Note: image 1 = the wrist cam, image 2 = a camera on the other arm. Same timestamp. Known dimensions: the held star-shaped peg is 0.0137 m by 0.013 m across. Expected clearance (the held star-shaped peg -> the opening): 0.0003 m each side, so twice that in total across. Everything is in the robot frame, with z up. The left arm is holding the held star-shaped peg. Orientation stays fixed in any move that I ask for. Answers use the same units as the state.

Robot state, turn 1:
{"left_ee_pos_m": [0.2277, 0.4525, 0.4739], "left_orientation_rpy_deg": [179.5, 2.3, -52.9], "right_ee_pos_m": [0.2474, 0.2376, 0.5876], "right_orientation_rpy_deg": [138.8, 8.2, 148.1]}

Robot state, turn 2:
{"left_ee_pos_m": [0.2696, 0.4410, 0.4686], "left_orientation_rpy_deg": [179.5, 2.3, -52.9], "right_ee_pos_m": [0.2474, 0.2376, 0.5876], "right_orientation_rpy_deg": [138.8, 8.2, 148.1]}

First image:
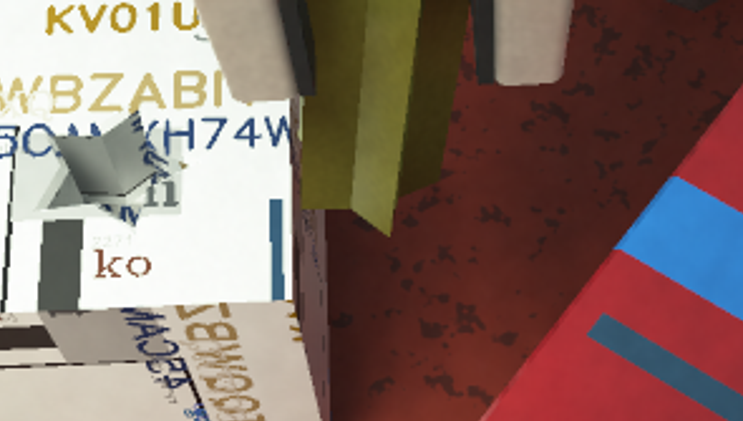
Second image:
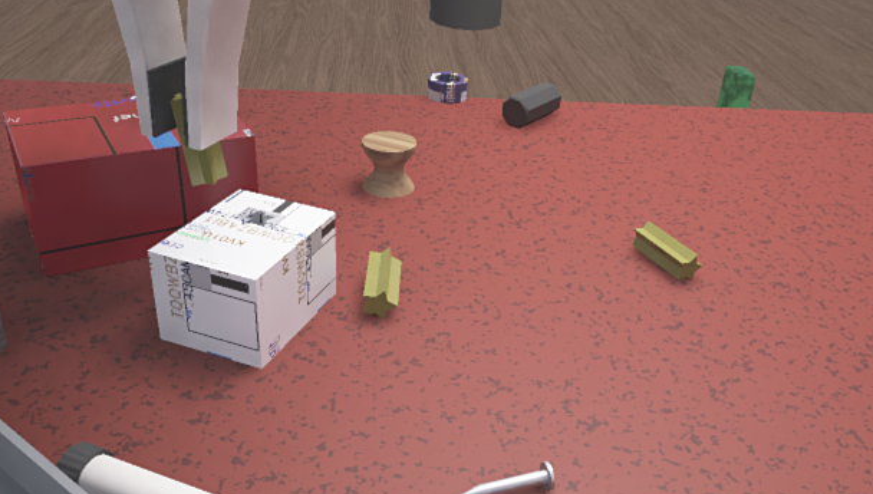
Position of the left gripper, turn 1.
[0.2277, 0.4525, 0.4739]
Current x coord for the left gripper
0.2696
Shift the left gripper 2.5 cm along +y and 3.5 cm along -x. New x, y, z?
[0.2346, 0.4660, 0.4686]
